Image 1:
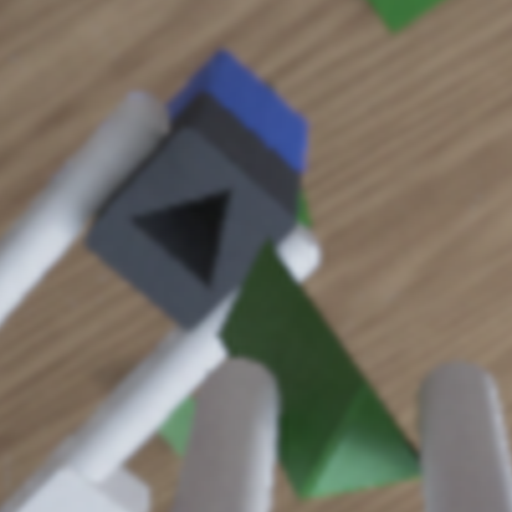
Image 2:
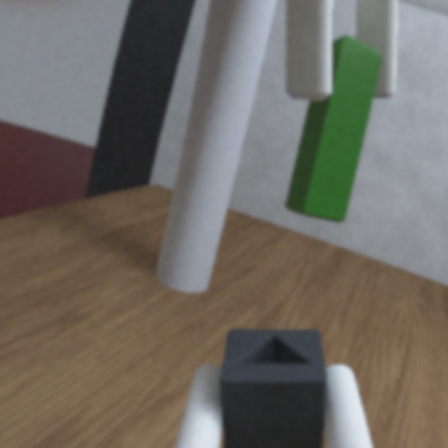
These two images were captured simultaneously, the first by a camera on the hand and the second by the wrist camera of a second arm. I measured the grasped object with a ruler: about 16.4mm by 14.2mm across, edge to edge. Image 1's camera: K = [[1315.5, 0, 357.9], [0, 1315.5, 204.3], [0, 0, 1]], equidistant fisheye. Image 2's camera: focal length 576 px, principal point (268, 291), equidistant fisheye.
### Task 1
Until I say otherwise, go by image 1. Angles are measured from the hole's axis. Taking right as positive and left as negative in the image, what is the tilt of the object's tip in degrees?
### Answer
-17°
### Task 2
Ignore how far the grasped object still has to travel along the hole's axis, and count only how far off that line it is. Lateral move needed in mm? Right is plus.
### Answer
-14 mm
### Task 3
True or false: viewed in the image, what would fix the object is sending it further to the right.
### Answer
False
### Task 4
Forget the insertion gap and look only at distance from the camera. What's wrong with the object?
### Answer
Too close to the camera.
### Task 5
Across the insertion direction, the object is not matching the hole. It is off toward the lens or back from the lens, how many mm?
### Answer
Toward the lens, 7 mm.
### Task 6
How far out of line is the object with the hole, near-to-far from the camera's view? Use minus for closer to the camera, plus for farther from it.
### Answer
-7 mm
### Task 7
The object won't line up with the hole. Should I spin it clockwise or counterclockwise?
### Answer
Spin it 44° clockwise.
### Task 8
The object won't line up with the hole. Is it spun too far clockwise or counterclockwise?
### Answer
It's spun 44° too far counterclockwise.
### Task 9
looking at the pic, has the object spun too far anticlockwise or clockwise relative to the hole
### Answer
anticlockwise
